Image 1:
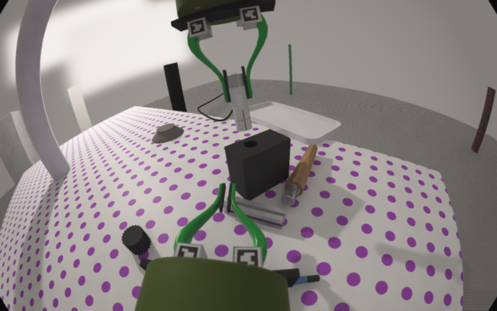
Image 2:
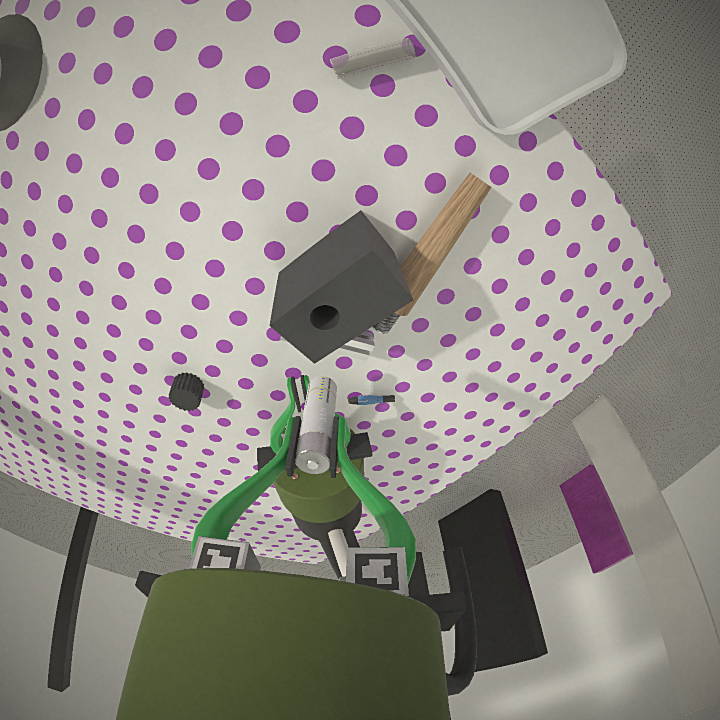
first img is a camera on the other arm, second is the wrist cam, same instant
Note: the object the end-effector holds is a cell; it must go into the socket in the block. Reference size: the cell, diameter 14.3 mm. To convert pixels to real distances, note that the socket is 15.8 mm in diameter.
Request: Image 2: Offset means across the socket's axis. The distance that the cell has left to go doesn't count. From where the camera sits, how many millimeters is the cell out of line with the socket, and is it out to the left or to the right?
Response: 2.3 mm, to the left
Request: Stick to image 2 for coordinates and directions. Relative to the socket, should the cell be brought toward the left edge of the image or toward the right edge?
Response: It should be brought toward the right edge.
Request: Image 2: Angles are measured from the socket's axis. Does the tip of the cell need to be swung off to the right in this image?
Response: No.
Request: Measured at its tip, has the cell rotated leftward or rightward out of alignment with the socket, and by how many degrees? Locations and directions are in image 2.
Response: Rightward, 6°
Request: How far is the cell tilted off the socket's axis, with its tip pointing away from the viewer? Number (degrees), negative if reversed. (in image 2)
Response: 10
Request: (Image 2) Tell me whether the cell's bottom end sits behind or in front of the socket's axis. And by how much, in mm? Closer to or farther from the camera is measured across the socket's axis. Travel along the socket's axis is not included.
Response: 22.4 mm behind
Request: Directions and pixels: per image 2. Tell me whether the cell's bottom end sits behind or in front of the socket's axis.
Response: Behind
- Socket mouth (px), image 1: [250, 143]
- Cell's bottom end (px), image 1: [244, 129]
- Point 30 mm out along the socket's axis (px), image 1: [248, 118]
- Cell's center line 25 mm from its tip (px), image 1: [239, 102]
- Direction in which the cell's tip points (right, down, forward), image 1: [0.17, 0.91, 0.37]
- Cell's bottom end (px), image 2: [322, 387]
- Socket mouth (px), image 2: [324, 317]
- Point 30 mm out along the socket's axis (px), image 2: [326, 356]
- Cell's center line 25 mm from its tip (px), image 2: [318, 421]
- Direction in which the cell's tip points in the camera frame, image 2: [0.00, -0.54, 0.84]
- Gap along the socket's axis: 27.9 mm
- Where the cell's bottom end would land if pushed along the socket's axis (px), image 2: [321, 350]
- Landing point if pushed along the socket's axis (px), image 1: [247, 154]
